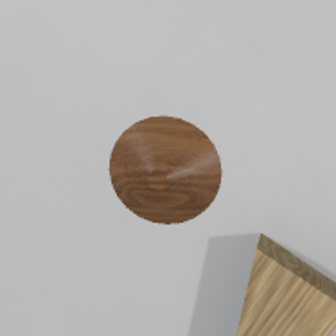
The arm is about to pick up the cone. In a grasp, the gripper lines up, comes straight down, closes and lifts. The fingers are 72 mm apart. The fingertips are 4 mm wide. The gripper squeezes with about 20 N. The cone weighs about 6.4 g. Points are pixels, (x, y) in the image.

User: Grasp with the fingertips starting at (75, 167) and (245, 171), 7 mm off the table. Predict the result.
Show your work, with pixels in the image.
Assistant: Way in: clear.
The fingers overlap it by 7 mm from their tips.
They meet a corner or a slope.
That's too steep for friction to hold.
Answer: It slips out of the fingers as they lift.
